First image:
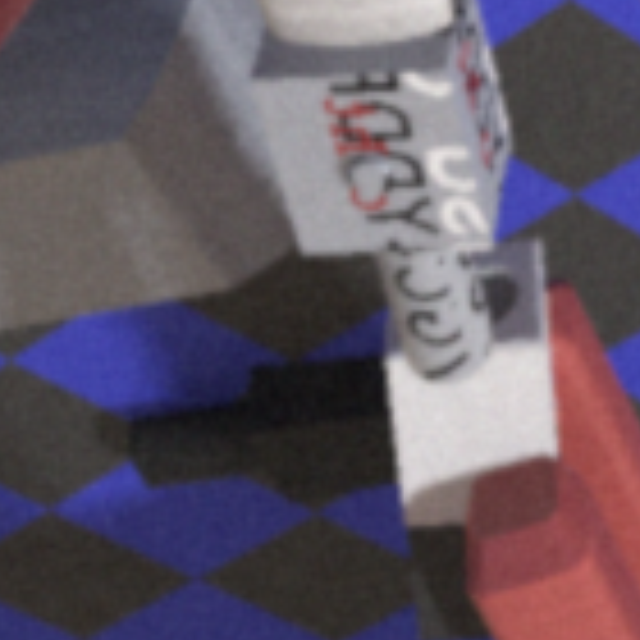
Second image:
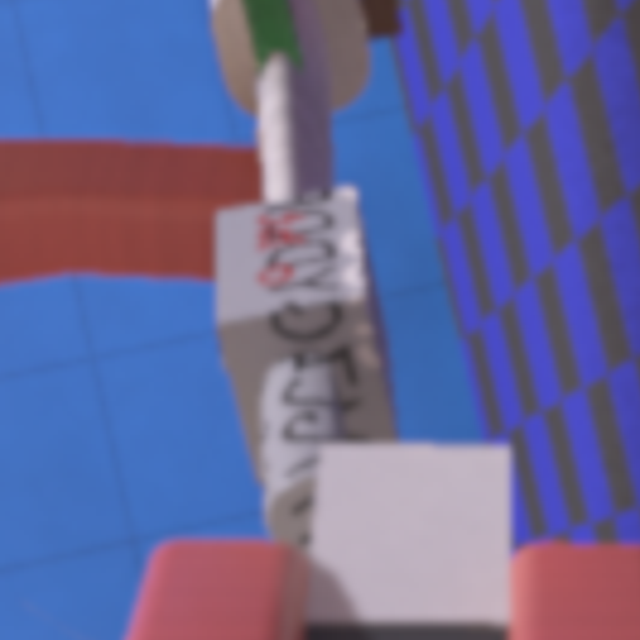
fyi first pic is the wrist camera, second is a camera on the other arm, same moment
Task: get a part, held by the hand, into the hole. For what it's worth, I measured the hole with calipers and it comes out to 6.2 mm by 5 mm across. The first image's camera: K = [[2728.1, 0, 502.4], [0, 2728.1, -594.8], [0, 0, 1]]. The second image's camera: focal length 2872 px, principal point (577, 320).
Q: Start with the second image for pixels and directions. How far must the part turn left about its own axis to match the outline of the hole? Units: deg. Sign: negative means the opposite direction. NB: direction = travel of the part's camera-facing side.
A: -9.8

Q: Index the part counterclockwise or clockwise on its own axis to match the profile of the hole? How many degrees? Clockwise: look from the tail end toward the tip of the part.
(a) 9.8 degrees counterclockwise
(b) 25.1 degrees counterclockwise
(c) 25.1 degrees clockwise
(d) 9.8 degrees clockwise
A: a

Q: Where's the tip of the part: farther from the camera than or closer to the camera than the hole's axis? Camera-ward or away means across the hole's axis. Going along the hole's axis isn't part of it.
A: farther

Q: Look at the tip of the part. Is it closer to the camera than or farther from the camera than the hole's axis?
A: farther

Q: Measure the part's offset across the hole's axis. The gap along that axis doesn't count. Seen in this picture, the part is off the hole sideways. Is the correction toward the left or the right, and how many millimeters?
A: Toward the right, 5 mm

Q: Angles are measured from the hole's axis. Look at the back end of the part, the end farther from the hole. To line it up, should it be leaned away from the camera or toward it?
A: Toward it

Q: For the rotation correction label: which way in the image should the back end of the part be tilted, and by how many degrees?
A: Right, 4.6°

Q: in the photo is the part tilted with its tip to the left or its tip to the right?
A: right
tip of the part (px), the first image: (450, 349)
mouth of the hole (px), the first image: (465, 293)
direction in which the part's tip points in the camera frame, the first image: [0.18, 0.86, 0.48]
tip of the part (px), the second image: (316, 517)
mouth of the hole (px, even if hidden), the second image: (416, 512)
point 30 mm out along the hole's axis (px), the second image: (431, 193)
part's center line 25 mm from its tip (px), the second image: (304, 286)
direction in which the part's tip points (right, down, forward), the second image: [0.11, 0.50, -0.86]
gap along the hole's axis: 1 mm
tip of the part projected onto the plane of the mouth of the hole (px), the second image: (315, 524)
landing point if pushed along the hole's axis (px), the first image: (451, 356)

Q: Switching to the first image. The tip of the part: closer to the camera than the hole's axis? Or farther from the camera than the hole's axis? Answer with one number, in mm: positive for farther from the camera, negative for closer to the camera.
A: -5

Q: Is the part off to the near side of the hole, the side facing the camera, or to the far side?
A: near
